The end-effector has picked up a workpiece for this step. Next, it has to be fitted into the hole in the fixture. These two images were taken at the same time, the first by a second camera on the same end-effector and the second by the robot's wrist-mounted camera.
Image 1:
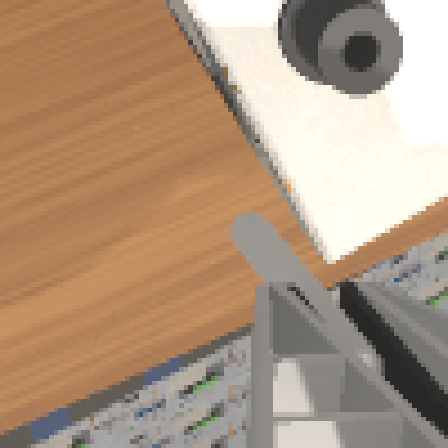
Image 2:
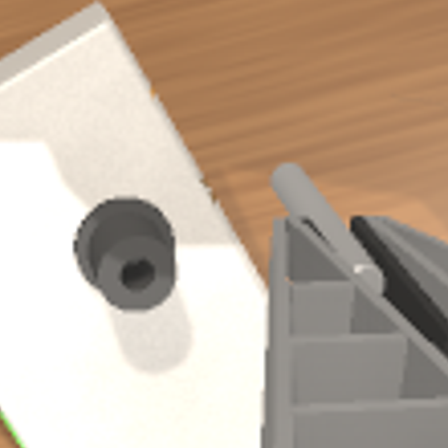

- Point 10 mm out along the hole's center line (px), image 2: (148, 297)
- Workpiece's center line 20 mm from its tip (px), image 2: (318, 221)
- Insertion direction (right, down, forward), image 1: [0.00, -0.30, 0.95]
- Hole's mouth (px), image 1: (361, 51)
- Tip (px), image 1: (248, 228)
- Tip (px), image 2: (287, 179)
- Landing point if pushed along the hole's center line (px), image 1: (222, 189)
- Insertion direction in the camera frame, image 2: [0.00, -0.22, 0.98]
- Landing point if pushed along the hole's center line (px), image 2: (261, 150)
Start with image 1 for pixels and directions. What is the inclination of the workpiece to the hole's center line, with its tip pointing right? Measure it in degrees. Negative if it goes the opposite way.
-3
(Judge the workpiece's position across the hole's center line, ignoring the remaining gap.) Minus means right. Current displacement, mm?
18.9 mm
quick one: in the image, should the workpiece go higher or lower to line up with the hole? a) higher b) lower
a
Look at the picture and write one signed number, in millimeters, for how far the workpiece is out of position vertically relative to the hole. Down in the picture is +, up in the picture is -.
+20.3 mm
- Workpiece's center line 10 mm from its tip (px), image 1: (270, 256)
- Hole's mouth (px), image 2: (137, 274)
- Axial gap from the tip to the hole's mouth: 15.7 mm
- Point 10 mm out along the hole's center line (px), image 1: (383, 71)
